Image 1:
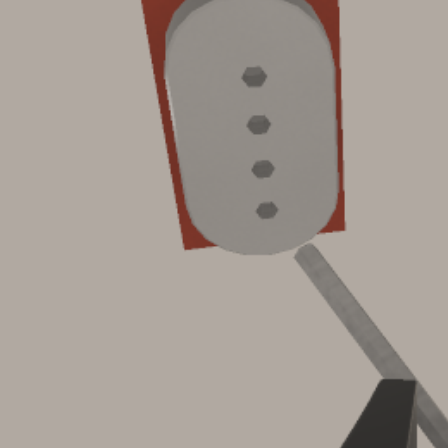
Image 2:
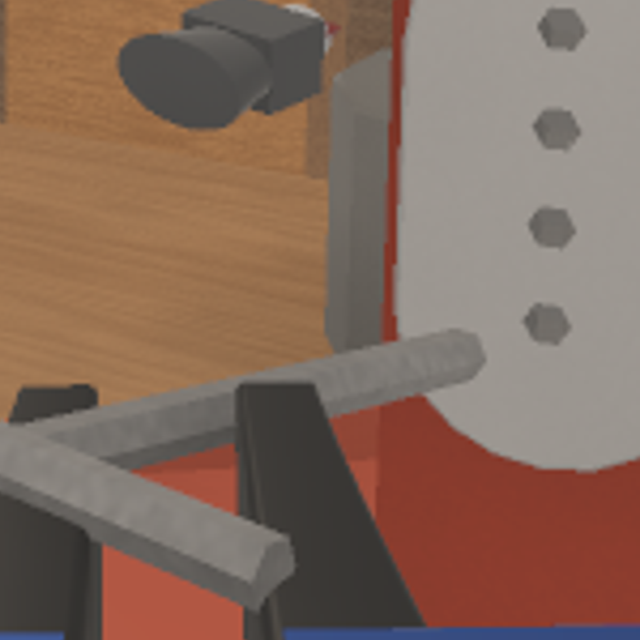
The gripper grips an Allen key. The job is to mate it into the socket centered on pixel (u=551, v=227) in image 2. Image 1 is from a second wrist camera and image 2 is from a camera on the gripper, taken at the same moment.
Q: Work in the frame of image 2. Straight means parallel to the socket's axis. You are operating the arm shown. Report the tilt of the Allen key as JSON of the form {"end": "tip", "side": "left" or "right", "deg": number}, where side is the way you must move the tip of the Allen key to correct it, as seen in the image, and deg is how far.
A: {"end": "tip", "side": "left", "deg": 25.3}
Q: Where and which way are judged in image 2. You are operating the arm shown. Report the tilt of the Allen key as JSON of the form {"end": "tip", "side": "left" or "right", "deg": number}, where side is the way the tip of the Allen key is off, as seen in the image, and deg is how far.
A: {"end": "tip", "side": "right", "deg": 25.3}
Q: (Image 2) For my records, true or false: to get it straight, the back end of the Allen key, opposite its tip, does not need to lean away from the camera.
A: False
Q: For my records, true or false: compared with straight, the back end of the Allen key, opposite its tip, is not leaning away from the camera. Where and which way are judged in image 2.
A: True
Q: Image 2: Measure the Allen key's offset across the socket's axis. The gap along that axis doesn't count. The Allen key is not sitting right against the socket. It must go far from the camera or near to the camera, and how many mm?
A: Far from the camera, by 3.0 mm.
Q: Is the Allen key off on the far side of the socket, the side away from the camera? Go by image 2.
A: No
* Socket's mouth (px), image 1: [258, 124]
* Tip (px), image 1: [304, 251]
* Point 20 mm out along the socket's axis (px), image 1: [271, 196]
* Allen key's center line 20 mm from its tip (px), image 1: [391, 366]
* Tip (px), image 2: [465, 353]
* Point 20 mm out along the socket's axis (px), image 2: [525, 351]
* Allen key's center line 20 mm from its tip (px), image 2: [291, 395]
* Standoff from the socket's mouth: 28.2 mm
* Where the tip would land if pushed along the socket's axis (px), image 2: [513, 178]
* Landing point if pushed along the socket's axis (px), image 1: [280, 143]
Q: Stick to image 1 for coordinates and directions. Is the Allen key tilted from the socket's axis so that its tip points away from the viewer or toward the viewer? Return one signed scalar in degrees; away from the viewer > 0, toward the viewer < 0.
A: -18.6
